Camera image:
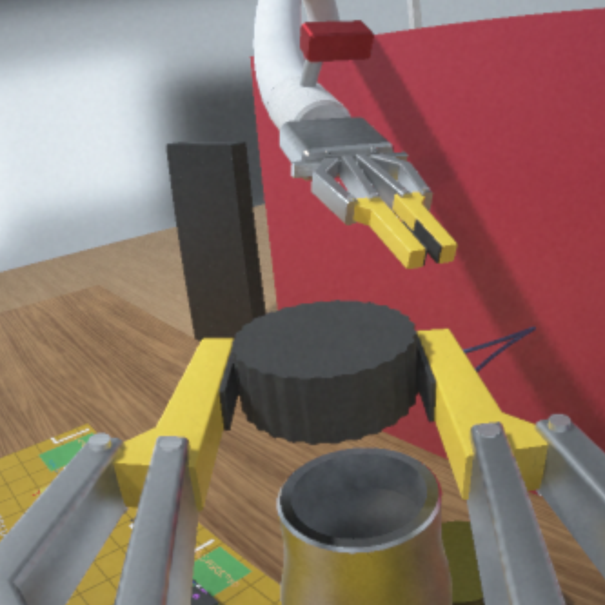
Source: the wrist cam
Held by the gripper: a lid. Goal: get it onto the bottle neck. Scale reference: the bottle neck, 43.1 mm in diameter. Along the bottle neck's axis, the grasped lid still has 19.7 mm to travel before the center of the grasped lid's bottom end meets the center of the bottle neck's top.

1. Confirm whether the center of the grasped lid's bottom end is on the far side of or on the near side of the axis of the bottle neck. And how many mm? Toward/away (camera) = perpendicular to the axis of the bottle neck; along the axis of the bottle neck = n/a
Far side, 20 mm

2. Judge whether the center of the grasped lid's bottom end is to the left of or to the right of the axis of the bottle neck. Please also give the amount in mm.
Left, 5 mm

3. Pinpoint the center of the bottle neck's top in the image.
[358, 492]

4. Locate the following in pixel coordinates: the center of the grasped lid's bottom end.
[329, 393]

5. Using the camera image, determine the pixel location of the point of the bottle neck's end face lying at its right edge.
[437, 483]

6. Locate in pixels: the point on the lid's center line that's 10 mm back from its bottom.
[326, 362]

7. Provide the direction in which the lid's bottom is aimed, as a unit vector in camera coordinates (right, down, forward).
[0.09, 0.98, 0.20]

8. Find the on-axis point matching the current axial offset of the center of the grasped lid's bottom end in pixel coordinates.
[354, 432]
